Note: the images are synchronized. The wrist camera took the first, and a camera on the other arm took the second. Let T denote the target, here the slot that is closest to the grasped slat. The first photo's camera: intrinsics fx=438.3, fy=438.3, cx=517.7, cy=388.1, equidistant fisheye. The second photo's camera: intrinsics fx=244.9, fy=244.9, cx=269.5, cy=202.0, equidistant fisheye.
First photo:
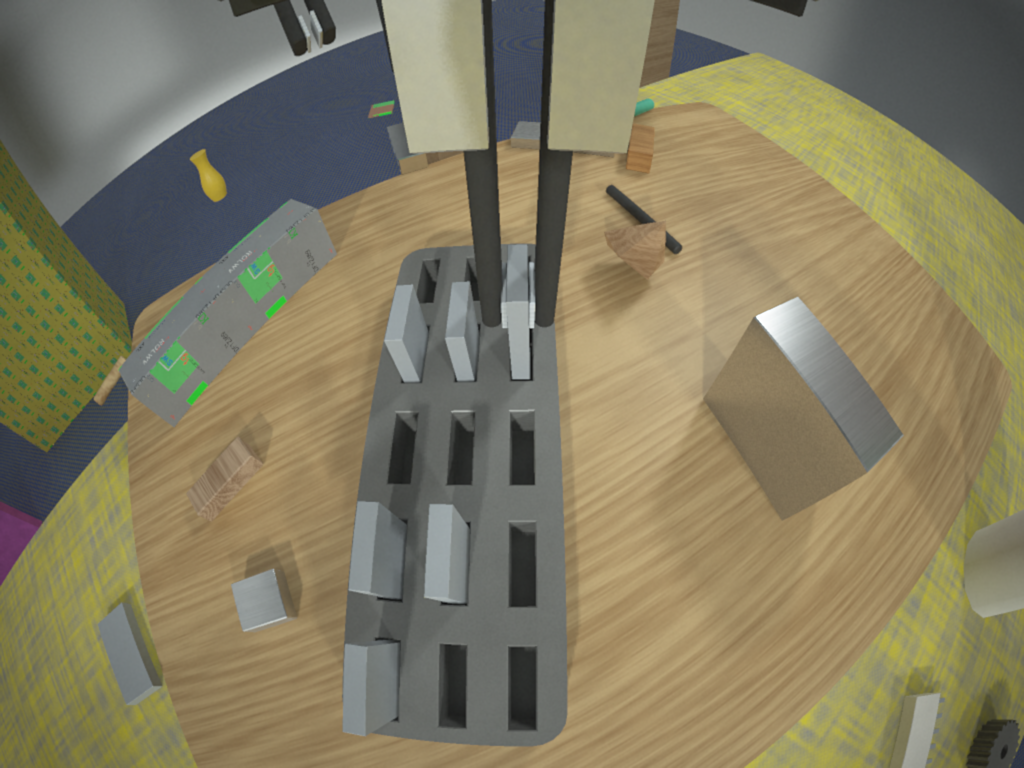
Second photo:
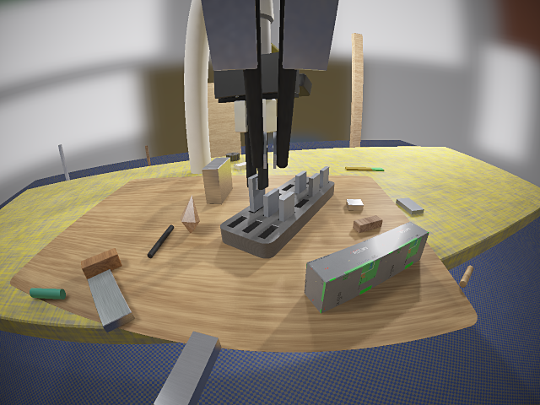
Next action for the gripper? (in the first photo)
It's lined up and straight, so slide it straight in.
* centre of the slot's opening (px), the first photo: [521, 350]
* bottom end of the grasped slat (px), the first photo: [521, 350]
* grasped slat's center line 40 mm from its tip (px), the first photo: [517, 285]
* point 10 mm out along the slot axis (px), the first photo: [520, 335]
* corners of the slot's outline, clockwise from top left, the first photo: [511, 322], [532, 322], [533, 380], [510, 380]
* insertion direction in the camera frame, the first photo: [0.04, 0.50, 0.87]
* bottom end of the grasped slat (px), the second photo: [258, 207]
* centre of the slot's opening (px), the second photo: [257, 207]
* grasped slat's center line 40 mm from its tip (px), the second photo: [256, 180]
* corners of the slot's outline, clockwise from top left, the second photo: [248, 211], [261, 203], [266, 204], [254, 213]
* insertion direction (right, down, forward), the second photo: [0.03, 0.90, 0.43]
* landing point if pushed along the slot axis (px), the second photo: [258, 207]
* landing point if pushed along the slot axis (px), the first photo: [521, 351]
